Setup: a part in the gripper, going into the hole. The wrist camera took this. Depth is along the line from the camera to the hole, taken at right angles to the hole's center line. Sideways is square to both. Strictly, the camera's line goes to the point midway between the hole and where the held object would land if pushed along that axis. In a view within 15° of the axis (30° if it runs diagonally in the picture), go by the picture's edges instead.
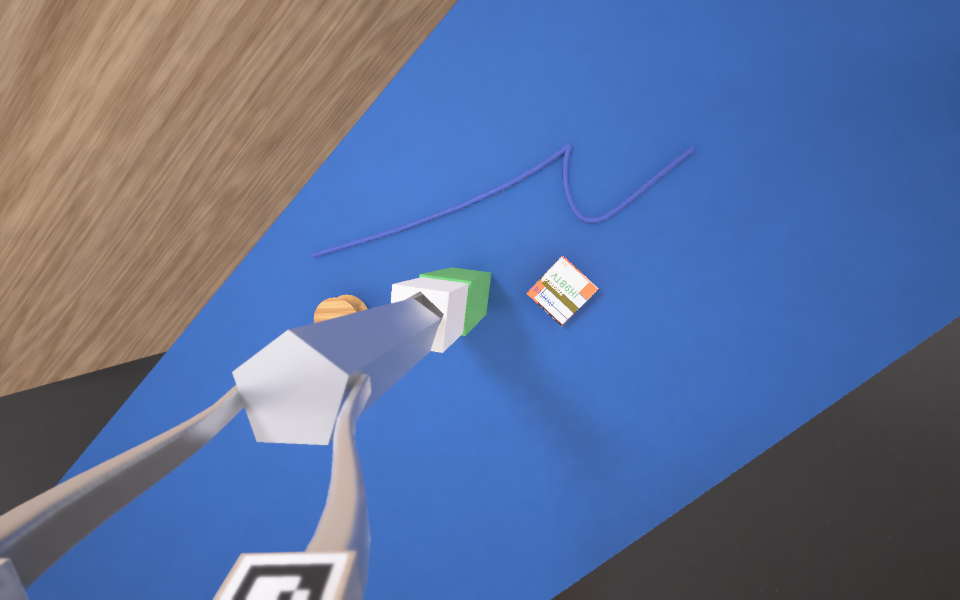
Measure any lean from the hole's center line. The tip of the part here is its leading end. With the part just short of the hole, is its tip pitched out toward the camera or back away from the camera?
Back away from the camera
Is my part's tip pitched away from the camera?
Yes.
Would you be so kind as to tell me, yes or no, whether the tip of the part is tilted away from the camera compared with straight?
Yes
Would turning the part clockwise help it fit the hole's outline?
Yes.
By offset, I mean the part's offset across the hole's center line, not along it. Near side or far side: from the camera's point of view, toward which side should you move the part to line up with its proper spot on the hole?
Far side
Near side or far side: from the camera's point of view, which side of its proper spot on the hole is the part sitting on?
Near side
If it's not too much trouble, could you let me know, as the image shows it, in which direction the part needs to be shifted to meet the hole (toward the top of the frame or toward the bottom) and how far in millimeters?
Toward the top of the frame, 3.4 mm
